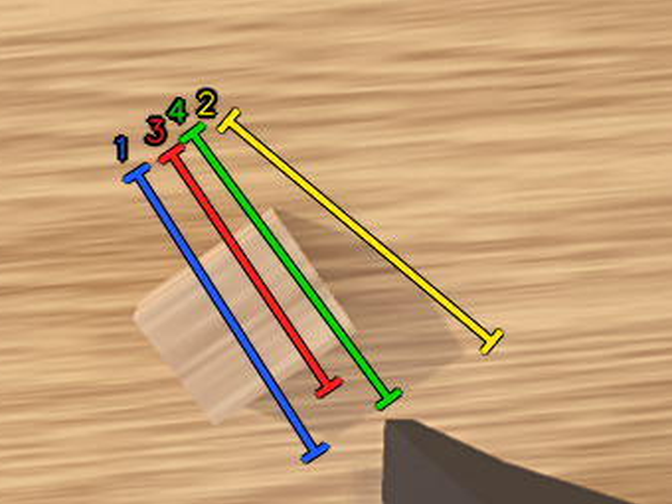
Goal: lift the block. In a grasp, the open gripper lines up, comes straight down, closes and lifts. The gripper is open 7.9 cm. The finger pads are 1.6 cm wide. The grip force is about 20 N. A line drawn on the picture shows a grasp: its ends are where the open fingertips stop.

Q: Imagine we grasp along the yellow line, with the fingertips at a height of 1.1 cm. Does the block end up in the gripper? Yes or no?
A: No
